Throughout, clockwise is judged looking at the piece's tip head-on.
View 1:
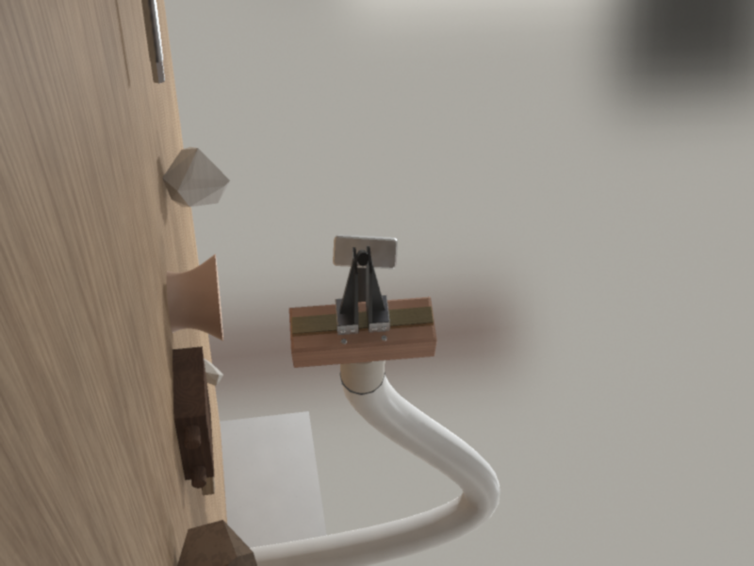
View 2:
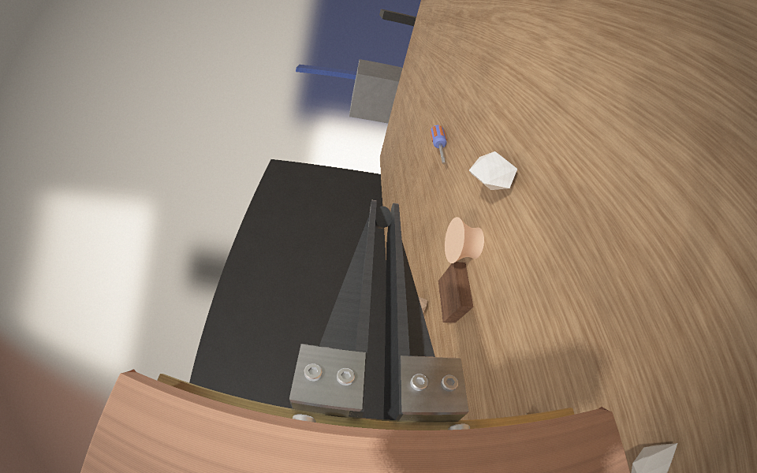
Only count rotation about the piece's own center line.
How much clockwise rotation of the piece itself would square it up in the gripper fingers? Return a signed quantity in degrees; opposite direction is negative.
-17
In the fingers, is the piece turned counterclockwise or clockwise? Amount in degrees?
clockwise, 17 deg
